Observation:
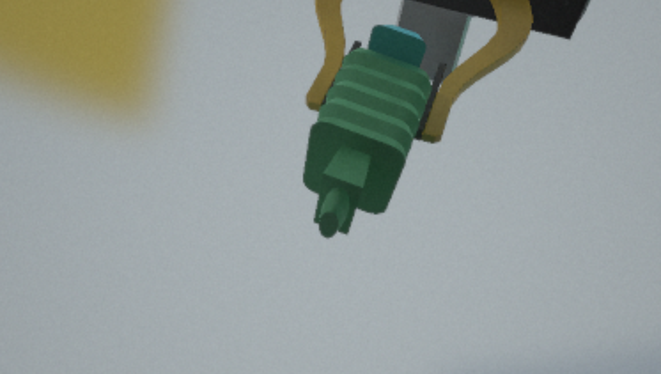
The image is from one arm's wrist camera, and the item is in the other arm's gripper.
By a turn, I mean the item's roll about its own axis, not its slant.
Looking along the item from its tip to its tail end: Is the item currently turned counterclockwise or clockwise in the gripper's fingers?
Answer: clockwise

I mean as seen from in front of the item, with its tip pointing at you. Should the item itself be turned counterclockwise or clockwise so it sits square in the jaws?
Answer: counterclockwise
